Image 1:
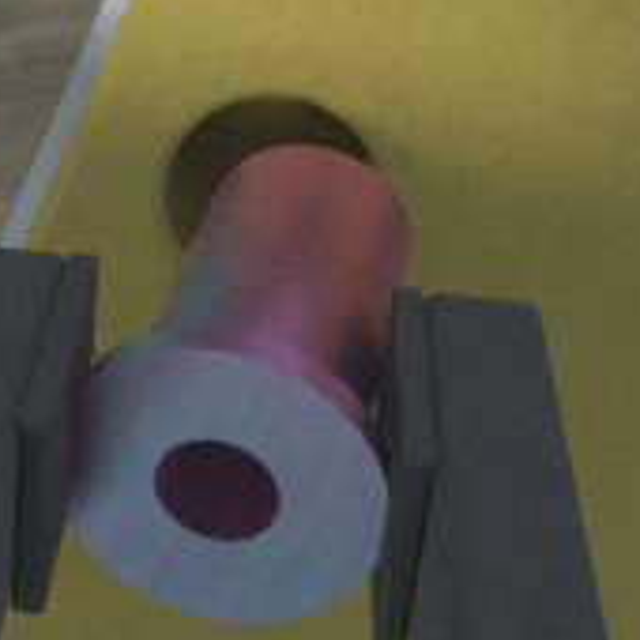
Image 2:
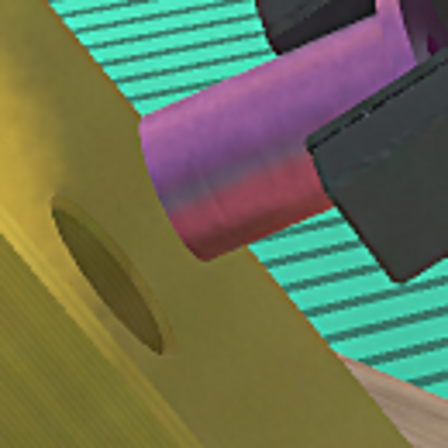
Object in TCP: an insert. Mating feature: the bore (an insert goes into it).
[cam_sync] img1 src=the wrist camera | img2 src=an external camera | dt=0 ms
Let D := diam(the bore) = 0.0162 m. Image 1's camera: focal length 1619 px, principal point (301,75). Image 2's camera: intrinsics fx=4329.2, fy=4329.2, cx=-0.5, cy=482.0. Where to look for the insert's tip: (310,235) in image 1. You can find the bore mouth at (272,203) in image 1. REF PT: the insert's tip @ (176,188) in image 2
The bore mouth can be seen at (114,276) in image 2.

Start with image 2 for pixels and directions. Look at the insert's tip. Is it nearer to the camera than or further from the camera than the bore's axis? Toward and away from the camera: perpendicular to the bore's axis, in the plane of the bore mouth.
Further

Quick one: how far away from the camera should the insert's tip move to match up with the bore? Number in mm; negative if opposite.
-1.6

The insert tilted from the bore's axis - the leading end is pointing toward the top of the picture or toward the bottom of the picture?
Up

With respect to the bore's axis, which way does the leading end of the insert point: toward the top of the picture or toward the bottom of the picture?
Up
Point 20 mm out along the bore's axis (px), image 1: (258,327)
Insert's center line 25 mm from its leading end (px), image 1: (220,481)
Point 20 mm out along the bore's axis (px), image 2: (293,141)
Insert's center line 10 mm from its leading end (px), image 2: (278,144)
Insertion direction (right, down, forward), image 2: [-0.77, 0.57, 0.28]
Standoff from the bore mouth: 8.9 mm
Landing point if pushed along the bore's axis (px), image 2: (98,248)
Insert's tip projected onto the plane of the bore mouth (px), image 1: (312,185)

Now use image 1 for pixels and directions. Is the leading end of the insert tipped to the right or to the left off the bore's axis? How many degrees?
Right, 9°

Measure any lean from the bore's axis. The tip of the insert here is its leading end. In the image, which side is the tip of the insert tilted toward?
Right

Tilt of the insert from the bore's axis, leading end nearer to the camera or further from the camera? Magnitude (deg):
Nearer, 10°

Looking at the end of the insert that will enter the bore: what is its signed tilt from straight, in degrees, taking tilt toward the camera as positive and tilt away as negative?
10°
